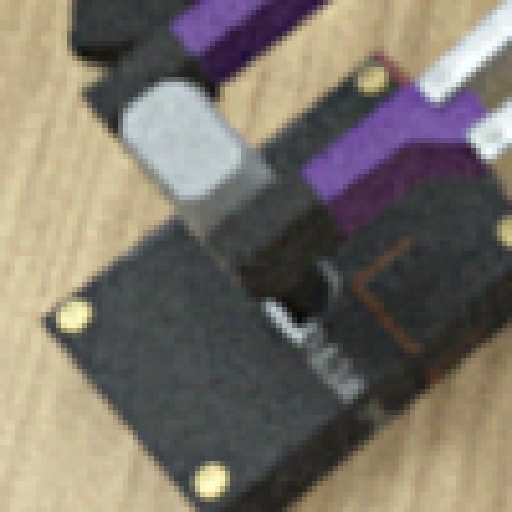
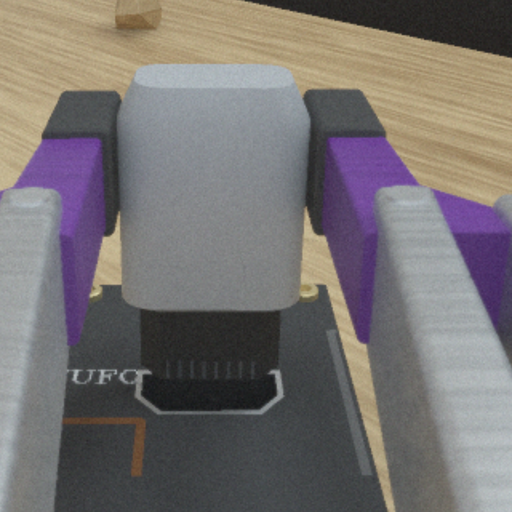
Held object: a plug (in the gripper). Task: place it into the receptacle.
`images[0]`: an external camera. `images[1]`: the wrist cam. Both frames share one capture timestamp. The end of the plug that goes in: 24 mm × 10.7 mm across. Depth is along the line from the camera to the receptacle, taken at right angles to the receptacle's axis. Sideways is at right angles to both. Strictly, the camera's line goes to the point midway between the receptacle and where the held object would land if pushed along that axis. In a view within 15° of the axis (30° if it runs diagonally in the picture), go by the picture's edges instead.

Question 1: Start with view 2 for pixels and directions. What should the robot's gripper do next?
It's lined up and straight, so push it straight in.

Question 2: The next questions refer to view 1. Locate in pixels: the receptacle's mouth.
(285, 272)

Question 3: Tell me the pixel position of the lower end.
(275, 259)

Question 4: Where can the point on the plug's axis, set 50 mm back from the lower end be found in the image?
(185, 144)

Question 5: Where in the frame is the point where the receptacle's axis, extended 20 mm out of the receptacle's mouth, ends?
(252, 229)

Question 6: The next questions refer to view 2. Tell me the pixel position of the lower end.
(209, 362)

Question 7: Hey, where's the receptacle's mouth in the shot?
(209, 391)

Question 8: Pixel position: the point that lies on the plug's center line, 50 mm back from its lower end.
(213, 88)

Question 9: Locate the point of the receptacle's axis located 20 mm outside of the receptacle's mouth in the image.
(209, 294)

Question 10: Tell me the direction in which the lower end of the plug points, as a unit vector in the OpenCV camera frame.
[-0.01, 0.92, 0.40]

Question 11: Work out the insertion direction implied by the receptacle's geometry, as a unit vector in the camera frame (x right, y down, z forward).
[0.00, 0.92, 0.40]

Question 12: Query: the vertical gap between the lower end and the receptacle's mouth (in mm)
6 mm

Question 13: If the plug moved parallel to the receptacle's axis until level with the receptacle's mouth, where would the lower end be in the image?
(209, 391)

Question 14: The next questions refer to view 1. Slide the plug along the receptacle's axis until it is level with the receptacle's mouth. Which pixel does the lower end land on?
(285, 272)

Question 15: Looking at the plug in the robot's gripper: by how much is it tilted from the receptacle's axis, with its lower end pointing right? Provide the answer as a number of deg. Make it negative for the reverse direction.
0

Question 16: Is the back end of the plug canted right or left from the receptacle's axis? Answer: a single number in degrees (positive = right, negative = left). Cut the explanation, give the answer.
0
